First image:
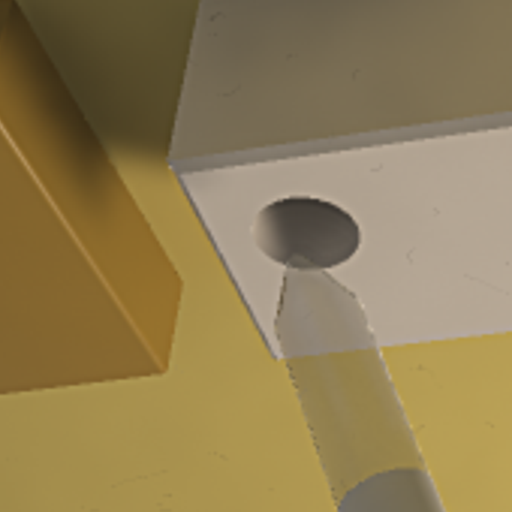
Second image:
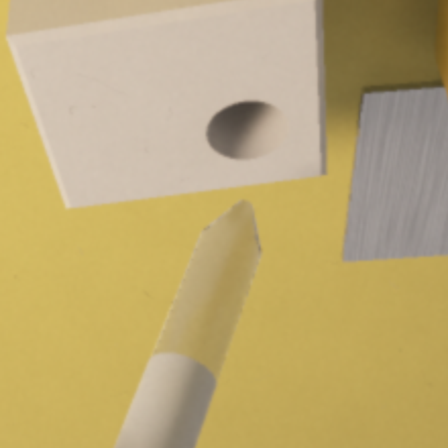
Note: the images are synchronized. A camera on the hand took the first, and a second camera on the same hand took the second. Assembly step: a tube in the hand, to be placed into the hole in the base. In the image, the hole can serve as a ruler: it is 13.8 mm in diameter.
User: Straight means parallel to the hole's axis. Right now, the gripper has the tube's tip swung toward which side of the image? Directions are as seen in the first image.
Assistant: Left
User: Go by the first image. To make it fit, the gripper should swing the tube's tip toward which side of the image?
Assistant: Right
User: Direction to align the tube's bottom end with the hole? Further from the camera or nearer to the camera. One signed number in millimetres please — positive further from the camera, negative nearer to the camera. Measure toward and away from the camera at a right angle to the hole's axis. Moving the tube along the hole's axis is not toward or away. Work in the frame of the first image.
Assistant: 6.8
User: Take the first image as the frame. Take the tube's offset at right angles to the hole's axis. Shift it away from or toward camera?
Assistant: Away
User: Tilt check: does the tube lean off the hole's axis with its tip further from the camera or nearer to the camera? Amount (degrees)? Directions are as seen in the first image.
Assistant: 4.0° further
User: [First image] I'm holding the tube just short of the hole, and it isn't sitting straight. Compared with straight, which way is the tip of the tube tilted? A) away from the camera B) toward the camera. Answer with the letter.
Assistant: A
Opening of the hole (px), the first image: [306, 234]
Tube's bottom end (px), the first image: [297, 261]
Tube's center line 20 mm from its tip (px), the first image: [345, 390]
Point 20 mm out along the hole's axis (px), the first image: [292, 360]
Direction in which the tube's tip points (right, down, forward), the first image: [-0.35, -0.74, 0.58]
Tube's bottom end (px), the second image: [245, 205]
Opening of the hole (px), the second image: [247, 131]
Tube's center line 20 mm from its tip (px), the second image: [210, 297]
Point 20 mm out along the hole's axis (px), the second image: [258, 222]
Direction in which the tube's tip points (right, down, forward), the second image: [0.35, -0.73, 0.59]
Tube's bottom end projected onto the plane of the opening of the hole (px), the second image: [239, 159]
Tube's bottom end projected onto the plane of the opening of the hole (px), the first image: [304, 197]
